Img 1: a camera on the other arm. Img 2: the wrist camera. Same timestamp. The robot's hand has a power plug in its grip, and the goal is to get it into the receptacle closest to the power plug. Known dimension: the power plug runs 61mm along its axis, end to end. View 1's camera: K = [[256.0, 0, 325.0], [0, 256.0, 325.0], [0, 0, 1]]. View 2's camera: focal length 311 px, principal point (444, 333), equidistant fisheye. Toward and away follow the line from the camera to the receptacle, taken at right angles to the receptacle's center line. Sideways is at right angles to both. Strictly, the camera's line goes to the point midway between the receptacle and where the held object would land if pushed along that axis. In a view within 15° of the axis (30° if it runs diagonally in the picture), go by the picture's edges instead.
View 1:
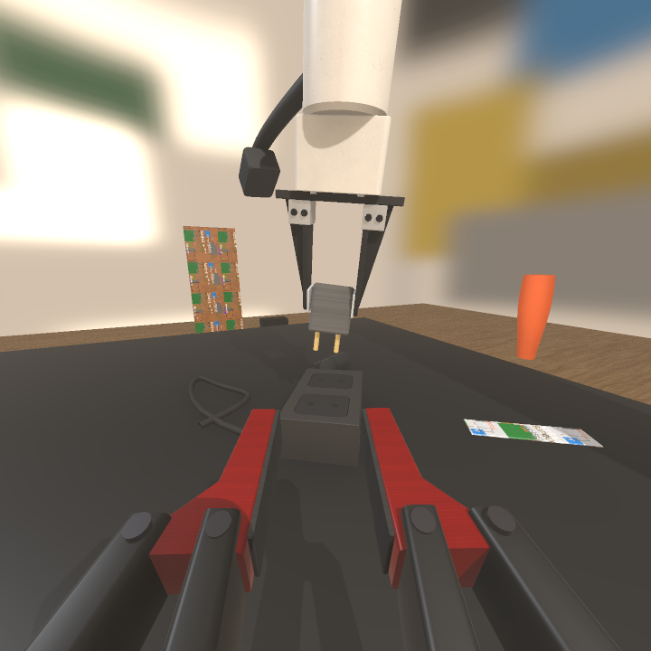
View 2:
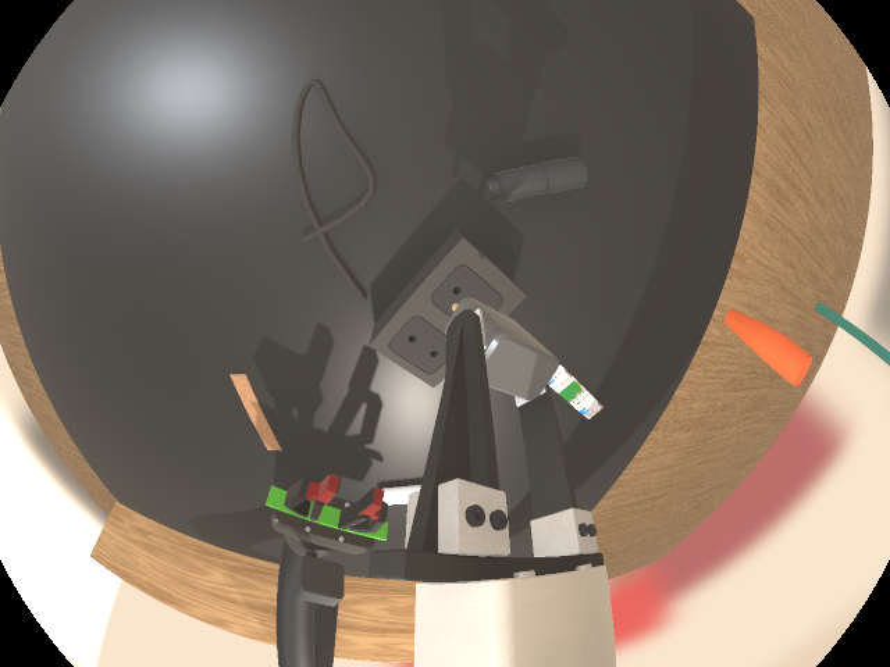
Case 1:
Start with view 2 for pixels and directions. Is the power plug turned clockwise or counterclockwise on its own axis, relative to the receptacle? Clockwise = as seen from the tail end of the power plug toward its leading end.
Counterclockwise

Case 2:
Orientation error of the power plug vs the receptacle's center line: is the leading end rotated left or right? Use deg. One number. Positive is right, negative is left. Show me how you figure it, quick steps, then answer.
Leading end at (469, 313)
50 mm back along its center line: (508, 358)
If it were straight, that would be at (487, 364)
The difference has a component of 21.8 px right
At about 2.42 px/mm, that's 21.8 / 2.42 = 9.0 mm
Its tail end leans asin(9.0 / 50) = 10° that way, so its leading end points left
Answer: -10

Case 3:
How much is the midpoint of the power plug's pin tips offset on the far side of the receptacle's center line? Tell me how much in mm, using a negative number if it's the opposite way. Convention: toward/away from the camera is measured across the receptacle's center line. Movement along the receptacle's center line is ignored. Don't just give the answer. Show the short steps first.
View 2: leading end at (469, 313), receptacle at (467, 299)
View 1: leading end at (325, 351), receptacle at (330, 380)
Let g be the gap along the axis, d the offset away from view 2's camera, and s the offset to the right in view 2
s ≈ -2.1 mm
In view 2 it looks 7.5 mm out along the axis: 0.4 g + 0.92 d + 0.01 s = 7.5
In view 1 it looks 26.4 mm out along the axis: 0.91 g - 0.24 d + 0.34 s = 26.4
Solving: g = 28.7 mm, d = -4.3 mm
Answer: -4.3

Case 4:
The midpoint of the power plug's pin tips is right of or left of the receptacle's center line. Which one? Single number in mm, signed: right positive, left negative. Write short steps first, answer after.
Leading end at (469, 313), receptacle at (467, 299)
Gap along the axis ≈ 28.6 mm
Pushed straight in, it lands at (462, 295)
Its miss has a component of 3.3 px left
Scale that way ≈ 1.57 px/mm
Offset = 3.3 / 1.57 = 2.1 mm
Answer: -2.1

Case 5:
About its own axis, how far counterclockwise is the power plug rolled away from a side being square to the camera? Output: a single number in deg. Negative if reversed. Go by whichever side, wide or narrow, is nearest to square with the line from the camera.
20

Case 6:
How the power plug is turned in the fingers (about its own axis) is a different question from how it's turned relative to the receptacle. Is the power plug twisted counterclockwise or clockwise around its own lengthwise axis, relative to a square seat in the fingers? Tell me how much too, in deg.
Counterclockwise, 10 degrees
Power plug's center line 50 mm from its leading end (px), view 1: (332, 297)
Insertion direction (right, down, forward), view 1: [0.01, 0.98, 0.21]
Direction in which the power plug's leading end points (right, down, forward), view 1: [-0.12, 0.99, 0.09]
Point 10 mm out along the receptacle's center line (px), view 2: (470, 305)
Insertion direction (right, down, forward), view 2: [-0.08, -0.47, 0.88]
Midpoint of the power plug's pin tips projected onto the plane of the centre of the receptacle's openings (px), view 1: (326, 380)
